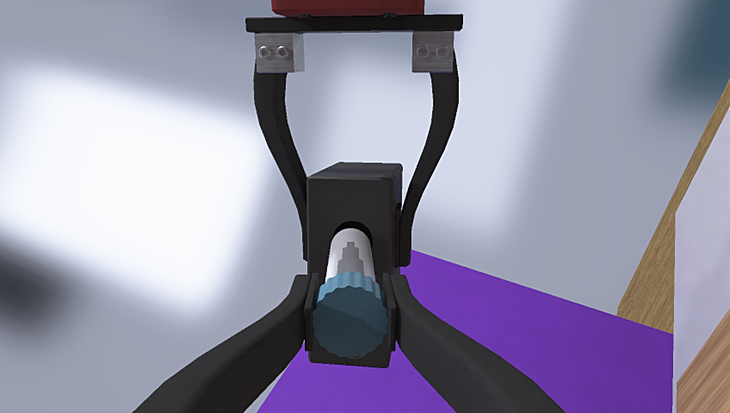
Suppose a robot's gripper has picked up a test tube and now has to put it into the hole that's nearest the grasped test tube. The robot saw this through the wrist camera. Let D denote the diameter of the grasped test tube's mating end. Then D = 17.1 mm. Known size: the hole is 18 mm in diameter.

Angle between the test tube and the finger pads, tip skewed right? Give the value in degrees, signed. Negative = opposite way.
0

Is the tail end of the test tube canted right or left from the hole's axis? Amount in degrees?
9° right

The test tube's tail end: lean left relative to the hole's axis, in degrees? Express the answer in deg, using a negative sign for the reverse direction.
-9

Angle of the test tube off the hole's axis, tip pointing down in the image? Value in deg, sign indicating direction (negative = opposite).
0

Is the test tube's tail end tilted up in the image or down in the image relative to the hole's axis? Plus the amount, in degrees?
0°

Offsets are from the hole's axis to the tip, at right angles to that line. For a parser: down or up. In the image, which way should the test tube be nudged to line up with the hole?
up

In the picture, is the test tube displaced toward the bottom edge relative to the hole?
Yes
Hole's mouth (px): [352, 240]
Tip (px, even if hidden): [350, 247]
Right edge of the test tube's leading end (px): [368, 246]
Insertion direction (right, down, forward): [0.13, -0.17, 0.98]
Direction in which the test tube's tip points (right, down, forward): [-0.03, -0.18, 0.98]
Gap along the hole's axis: 4.7 mm
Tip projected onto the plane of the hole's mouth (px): [352, 244]
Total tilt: 9°
